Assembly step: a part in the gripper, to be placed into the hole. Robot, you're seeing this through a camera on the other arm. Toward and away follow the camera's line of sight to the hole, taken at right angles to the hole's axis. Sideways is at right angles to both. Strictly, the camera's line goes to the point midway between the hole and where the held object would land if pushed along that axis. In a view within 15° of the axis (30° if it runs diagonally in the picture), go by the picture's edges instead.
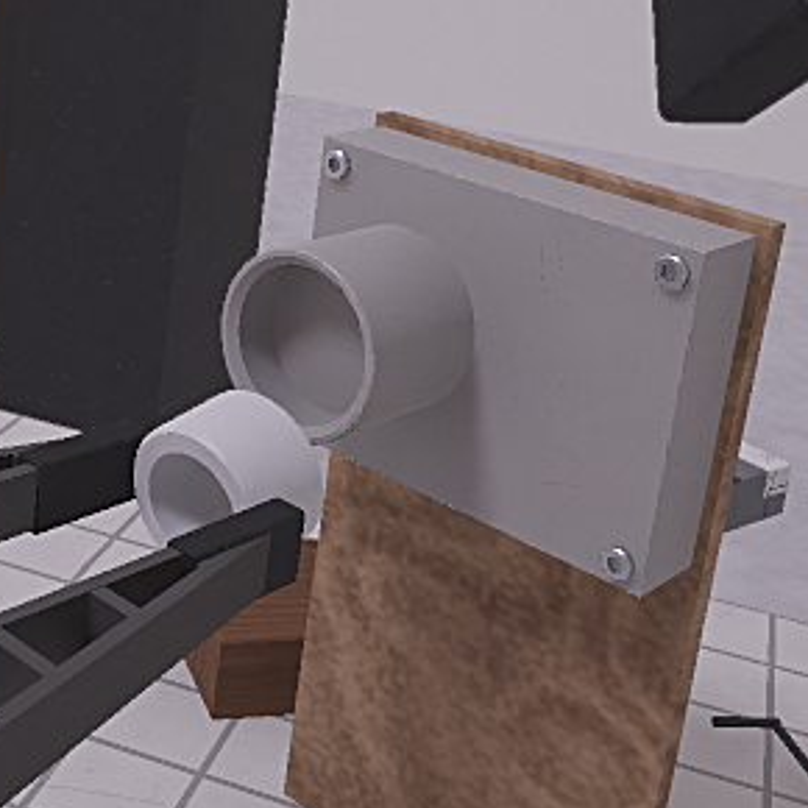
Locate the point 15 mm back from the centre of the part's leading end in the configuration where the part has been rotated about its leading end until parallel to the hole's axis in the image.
(209, 485)

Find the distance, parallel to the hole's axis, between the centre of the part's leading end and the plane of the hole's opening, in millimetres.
6.9 mm

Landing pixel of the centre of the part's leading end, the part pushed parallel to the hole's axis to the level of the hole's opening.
(280, 459)

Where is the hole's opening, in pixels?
(293, 347)

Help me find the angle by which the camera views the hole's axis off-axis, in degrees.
42.4 degrees

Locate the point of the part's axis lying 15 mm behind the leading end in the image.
(211, 496)

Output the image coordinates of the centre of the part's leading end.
(258, 467)

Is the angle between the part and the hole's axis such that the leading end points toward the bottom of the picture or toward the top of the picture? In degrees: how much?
Up, 8.1 degrees

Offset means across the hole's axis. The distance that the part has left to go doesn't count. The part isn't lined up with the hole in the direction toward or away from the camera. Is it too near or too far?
Too far

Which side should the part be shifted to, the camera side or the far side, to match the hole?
The camera side, 14.1 mm.

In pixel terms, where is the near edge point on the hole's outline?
(352, 325)

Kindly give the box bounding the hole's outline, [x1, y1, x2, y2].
[232, 265, 359, 428]

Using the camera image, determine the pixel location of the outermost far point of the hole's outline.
(238, 367)
